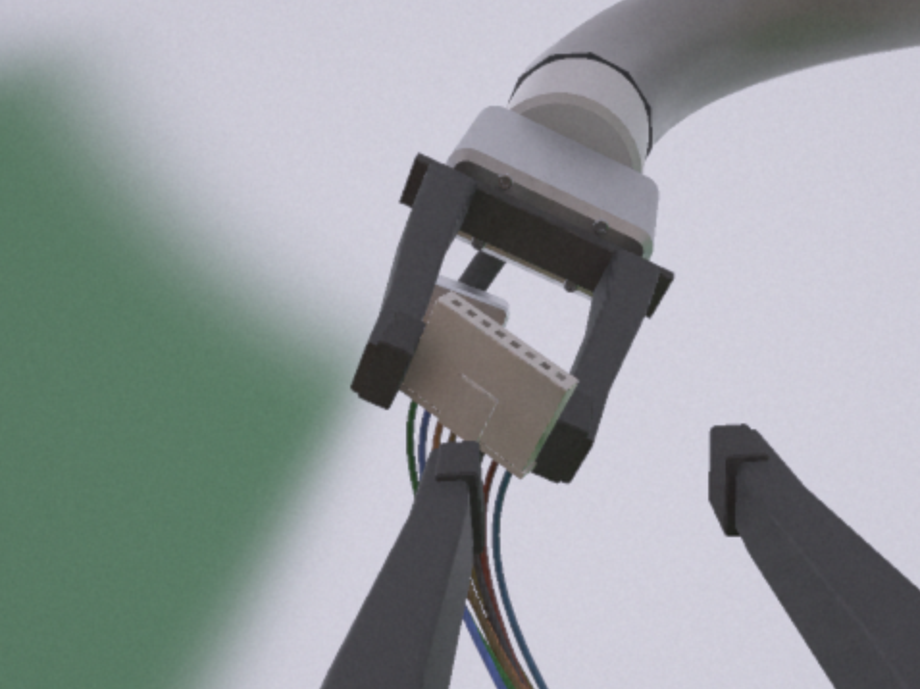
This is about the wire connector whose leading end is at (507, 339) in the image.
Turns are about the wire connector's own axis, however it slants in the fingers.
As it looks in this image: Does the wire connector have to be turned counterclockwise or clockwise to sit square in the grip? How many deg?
Counterclockwise, 21°
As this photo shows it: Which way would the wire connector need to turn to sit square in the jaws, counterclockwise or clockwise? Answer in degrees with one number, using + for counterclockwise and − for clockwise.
21
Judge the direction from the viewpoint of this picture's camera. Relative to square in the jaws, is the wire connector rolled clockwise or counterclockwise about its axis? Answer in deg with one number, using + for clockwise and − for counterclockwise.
21
